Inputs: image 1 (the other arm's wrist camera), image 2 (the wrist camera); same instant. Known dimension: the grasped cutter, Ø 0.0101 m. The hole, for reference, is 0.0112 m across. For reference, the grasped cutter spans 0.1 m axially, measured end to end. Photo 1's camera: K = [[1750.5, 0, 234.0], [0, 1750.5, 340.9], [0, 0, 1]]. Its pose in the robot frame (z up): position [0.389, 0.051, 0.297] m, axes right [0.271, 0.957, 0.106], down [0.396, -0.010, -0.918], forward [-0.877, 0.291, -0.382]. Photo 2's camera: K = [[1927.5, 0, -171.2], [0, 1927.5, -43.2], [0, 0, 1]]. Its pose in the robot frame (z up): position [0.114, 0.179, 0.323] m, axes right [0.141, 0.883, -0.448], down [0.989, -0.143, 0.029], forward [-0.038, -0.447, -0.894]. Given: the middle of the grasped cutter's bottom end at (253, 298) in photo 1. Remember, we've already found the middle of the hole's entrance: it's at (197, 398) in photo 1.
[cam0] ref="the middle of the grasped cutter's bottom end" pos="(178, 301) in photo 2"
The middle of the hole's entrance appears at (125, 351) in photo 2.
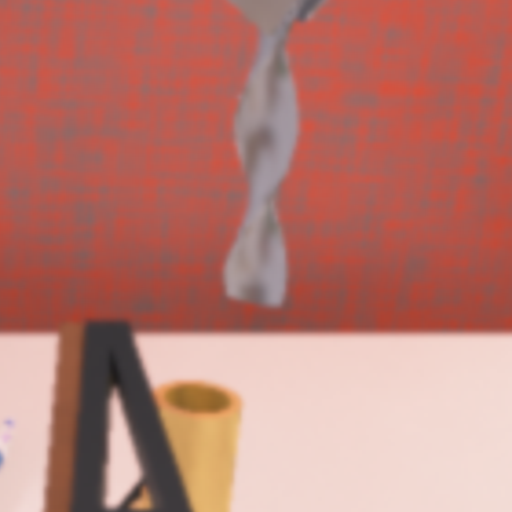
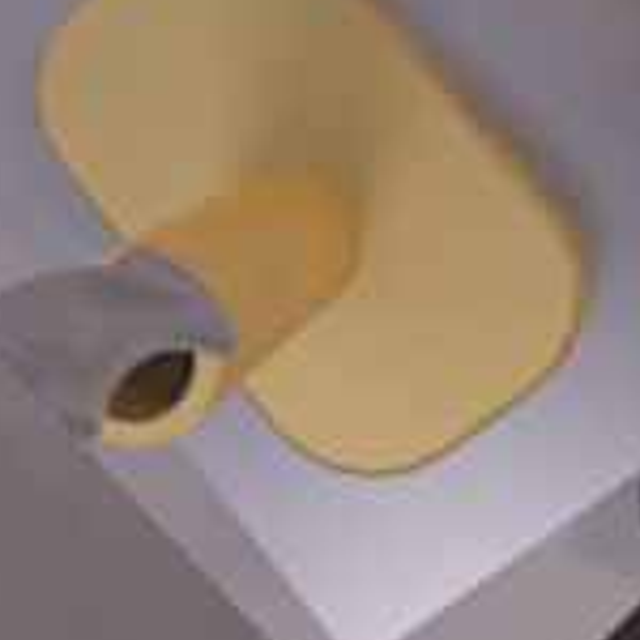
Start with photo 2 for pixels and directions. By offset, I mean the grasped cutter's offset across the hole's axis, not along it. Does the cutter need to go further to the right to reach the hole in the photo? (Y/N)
N
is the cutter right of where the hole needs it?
yes
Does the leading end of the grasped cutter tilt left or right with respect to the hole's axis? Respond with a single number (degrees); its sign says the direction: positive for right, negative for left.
2
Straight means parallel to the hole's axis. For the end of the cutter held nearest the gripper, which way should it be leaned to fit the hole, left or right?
right
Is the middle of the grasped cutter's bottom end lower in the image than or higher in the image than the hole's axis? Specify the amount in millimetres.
higher, 7.6 mm
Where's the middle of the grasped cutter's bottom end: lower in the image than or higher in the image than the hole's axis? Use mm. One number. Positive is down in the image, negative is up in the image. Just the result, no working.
-7.6
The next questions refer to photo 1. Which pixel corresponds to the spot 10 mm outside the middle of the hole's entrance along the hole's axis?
(203, 342)
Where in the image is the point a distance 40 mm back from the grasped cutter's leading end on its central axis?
(270, 57)
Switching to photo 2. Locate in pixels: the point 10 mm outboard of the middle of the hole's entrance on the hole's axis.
(83, 380)
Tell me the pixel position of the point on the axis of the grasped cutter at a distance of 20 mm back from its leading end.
(67, 355)
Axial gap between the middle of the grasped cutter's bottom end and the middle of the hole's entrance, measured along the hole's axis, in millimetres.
15.1 mm
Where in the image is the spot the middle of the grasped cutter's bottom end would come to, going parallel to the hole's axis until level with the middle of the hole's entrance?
(235, 263)
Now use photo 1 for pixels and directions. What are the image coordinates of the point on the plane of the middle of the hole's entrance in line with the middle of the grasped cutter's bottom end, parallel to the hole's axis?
(243, 382)
